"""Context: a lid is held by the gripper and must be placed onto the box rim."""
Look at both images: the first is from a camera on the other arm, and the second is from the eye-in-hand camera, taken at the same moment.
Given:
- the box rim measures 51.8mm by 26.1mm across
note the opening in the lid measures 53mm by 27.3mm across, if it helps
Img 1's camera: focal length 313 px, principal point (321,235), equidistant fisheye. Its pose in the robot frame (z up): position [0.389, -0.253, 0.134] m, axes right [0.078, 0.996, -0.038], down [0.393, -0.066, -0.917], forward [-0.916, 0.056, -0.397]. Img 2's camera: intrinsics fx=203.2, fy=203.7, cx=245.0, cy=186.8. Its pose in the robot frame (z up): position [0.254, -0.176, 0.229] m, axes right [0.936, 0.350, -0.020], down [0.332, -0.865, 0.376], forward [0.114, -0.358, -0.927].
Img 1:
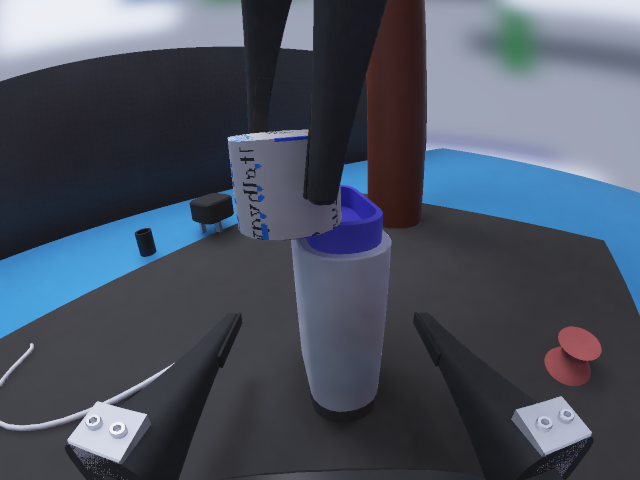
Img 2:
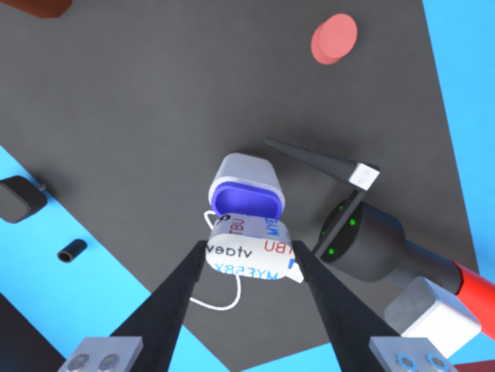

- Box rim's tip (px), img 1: (334,200)
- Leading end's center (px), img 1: (281,210)
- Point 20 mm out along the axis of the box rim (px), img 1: (333,148)
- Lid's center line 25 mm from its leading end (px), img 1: (275,136)
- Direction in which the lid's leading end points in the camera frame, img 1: [0.05, 0.93, 0.37]
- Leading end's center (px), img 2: (250,233)
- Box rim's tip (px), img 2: (246,207)
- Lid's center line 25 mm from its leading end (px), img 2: (249,256)
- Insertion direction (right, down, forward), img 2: [0.02, -0.38, 0.93]
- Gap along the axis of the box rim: 1.1 mm
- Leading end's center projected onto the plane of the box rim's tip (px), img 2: (250,232)
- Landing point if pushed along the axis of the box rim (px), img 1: (281,213)
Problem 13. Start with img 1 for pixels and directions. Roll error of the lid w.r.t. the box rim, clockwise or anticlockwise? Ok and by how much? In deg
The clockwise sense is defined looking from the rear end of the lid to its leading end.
Anticlockwise, 6°
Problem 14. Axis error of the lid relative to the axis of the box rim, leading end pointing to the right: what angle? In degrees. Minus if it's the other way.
0
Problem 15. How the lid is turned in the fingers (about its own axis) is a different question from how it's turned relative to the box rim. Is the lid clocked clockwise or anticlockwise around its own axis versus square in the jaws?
Clockwise
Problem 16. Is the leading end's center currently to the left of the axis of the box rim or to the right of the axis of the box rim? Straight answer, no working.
Left
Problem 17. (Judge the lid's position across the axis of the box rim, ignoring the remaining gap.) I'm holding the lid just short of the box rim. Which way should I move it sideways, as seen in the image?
Right.
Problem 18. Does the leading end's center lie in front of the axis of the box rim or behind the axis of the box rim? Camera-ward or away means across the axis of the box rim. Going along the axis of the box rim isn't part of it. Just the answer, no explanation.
In front
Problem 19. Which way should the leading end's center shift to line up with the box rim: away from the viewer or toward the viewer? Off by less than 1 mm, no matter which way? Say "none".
Away
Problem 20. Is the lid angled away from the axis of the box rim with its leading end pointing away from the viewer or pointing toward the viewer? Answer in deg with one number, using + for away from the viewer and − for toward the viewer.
-2
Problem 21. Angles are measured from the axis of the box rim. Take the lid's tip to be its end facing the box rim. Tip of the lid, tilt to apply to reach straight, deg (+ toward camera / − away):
-2°
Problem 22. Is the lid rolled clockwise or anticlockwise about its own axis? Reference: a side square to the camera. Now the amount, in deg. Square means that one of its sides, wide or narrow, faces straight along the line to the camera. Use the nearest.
Anticlockwise, 9°
